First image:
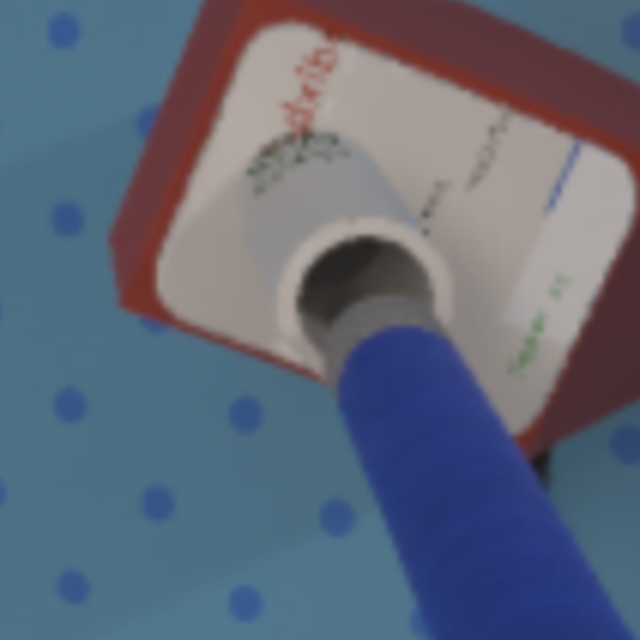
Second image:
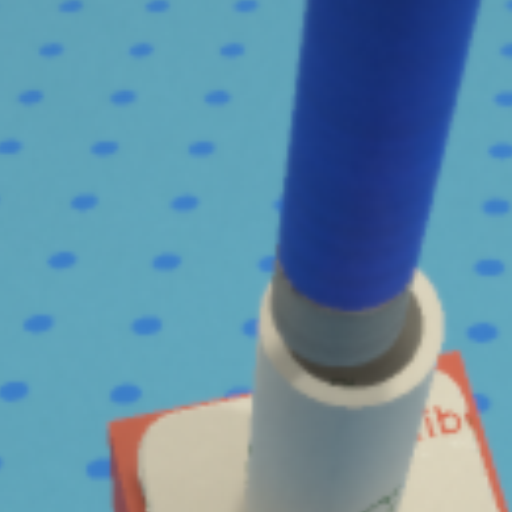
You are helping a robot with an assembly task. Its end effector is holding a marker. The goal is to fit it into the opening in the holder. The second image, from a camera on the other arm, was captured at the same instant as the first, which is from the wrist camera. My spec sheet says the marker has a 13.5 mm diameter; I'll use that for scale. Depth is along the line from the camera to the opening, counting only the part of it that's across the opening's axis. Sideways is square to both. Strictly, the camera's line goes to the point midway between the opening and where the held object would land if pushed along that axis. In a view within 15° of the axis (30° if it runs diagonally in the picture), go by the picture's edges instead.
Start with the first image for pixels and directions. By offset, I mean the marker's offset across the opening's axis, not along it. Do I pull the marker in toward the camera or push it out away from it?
Pull it in toward the camera, 3 mm.

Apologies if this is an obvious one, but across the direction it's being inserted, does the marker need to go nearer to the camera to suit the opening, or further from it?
nearer
